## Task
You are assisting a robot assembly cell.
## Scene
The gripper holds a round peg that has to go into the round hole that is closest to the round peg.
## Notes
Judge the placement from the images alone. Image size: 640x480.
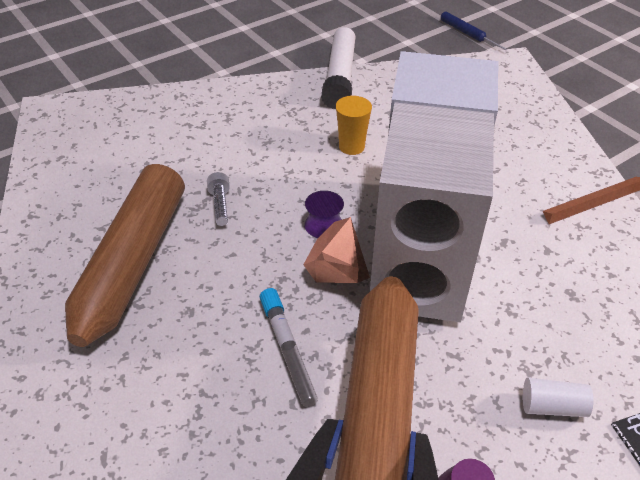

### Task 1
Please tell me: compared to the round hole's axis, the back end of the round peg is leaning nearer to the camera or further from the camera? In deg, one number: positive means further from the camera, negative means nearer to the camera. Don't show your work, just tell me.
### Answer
-3

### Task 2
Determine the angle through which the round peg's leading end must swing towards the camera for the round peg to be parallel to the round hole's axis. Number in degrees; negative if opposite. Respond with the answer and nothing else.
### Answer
3

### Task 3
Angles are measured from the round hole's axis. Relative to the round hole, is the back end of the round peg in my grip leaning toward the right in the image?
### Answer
Yes

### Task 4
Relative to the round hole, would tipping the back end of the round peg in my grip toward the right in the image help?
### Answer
No

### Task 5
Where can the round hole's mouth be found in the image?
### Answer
(417,284)

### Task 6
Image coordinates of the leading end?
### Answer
(391,283)

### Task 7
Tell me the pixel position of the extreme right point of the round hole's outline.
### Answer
(446,288)

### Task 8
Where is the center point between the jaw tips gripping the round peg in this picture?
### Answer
(376,430)

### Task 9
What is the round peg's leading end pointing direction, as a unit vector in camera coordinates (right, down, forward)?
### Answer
[0.15, -0.67, 0.72]

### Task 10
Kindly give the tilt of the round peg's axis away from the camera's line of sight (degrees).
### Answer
46°

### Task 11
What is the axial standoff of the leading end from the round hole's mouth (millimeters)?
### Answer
1.9 mm

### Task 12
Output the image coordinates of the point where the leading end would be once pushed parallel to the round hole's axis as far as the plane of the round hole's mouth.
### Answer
(392,281)
